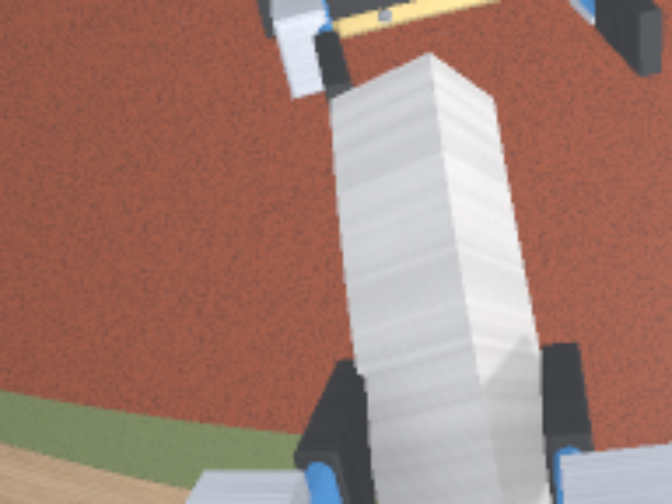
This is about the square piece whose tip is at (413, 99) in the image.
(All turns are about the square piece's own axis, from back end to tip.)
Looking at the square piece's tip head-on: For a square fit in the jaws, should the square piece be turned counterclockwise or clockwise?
counterclockwise
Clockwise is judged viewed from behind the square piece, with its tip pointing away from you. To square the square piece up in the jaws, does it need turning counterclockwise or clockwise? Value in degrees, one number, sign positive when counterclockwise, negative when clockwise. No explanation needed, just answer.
-24
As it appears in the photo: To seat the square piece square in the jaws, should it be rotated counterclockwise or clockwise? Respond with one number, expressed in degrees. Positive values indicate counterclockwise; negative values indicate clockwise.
-24
